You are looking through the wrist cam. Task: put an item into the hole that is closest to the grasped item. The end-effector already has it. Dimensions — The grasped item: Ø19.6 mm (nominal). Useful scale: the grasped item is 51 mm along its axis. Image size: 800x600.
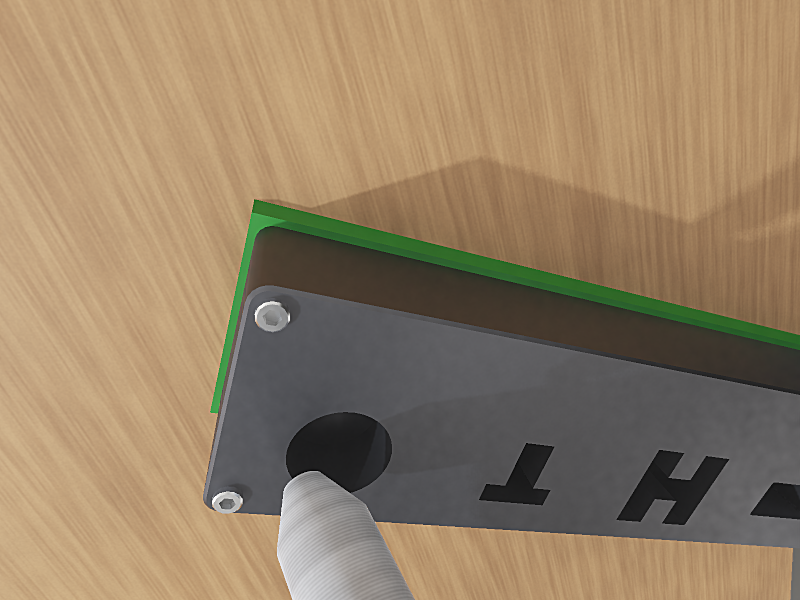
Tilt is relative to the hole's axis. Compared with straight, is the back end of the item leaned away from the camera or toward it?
Away from the camera
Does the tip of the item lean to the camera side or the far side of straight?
It leans to the camera side, by 14°.
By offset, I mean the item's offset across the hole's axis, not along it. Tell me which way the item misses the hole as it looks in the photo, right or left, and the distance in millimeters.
Left, 8.7 millimeters
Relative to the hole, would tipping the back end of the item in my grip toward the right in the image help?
No
